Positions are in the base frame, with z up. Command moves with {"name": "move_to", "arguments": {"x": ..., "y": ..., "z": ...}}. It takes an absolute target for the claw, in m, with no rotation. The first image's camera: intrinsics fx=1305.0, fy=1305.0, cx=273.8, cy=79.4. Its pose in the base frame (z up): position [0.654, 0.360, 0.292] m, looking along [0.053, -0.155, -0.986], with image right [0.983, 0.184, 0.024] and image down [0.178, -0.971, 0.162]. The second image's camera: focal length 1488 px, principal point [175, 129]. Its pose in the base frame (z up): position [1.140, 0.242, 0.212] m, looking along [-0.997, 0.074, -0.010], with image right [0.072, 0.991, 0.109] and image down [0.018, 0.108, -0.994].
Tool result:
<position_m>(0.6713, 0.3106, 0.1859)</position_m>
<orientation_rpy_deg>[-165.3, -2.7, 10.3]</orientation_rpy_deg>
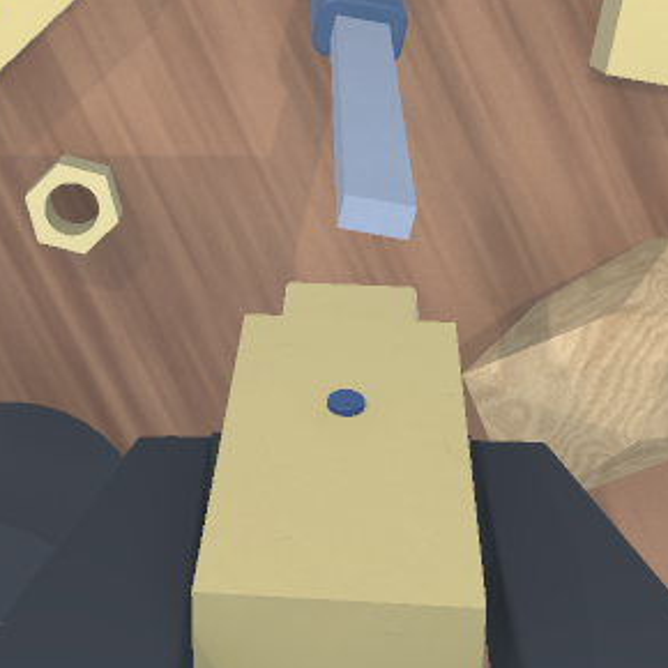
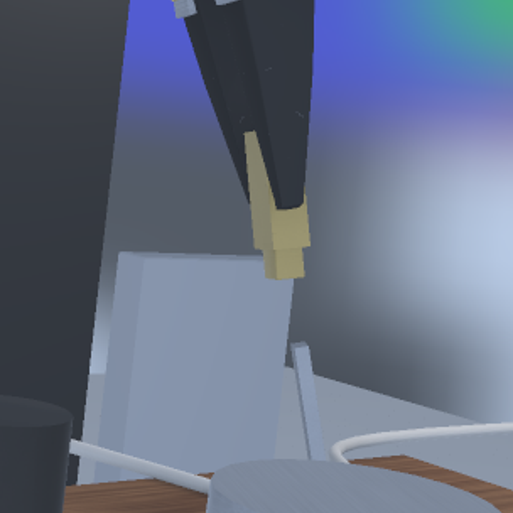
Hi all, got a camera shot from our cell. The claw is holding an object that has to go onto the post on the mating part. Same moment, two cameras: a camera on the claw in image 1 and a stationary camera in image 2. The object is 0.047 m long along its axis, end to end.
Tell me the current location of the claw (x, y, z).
(0.6713, 0.3106, 0.1859)
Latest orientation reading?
[-165.3, -2.7, 10.3]
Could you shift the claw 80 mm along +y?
{"name": "move_to", "arguments": {"x": 0.6713, "y": 0.3906, "z": 0.1859}}
